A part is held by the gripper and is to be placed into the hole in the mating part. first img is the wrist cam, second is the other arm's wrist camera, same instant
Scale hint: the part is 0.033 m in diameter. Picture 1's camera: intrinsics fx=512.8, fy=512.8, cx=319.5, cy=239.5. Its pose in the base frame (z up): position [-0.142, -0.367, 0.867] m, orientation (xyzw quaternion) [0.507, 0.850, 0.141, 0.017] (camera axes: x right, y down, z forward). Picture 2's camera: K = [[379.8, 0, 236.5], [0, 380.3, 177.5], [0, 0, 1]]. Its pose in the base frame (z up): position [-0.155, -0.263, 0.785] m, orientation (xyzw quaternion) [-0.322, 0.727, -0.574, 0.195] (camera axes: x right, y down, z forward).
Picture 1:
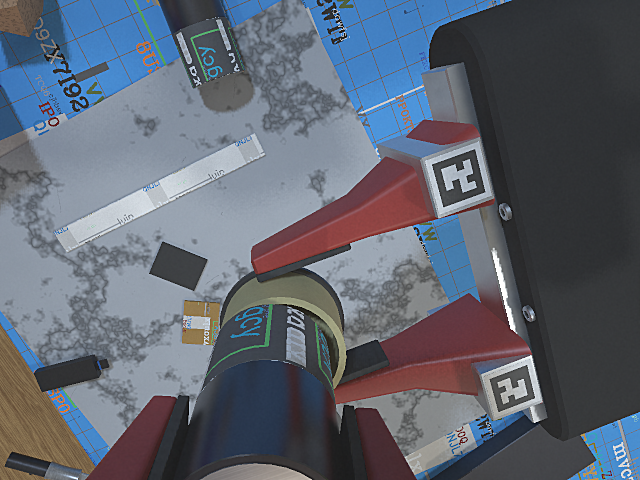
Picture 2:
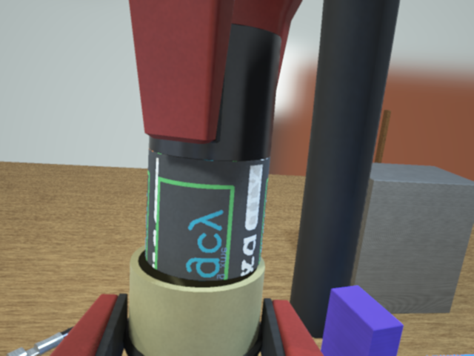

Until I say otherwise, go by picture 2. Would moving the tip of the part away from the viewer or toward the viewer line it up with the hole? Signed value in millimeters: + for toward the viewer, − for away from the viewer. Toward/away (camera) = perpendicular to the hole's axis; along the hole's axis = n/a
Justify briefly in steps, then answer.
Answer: Picture 2: tip at [203, 255], hole at [198, 259]
Picture 1: tip at [271, 356], hole at [280, 357]
Let g be the gap along the axis, d the offset away from picture 2's camera, and s the offset to the right in picture 2
s ≈ 1.3 mm
In picture 2 it looks 1.2 mm out along the axis: 0.92 g + 0.4 d = 1.2
In picture 1 it looks -2.8 mm across the axis (right is positive): -0.93 d - 0.37 s = -2.8
Solving: g = 0.2 mm, d = 2.5 mm
Answer: +2.5
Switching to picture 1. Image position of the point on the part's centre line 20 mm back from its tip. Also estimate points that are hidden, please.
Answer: [267, 397]
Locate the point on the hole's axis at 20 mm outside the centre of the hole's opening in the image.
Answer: [279, 398]
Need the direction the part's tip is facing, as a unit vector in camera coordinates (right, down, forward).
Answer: [-0.05, -0.28, 0.96]
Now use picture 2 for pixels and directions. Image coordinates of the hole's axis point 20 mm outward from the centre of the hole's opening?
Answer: [203, 190]
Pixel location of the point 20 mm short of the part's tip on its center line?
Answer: [207, 188]
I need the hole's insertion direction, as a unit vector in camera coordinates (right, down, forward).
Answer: [-0.08, 0.98, 0.20]
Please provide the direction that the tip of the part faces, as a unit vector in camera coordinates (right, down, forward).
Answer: [-0.08, 0.98, 0.20]
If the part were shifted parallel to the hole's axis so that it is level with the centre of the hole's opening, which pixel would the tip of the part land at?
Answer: [203, 255]
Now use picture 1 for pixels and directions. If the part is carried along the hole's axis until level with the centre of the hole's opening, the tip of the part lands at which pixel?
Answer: [271, 356]
